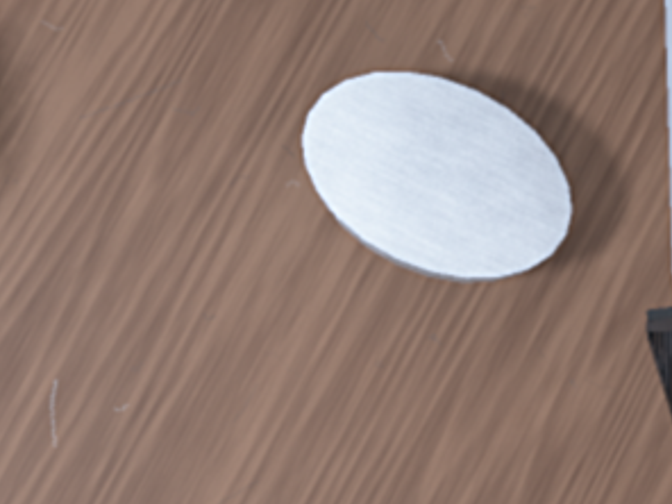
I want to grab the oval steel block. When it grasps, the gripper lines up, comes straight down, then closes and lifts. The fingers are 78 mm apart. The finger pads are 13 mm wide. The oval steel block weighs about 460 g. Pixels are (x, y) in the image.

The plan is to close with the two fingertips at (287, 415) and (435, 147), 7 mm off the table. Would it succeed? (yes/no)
no
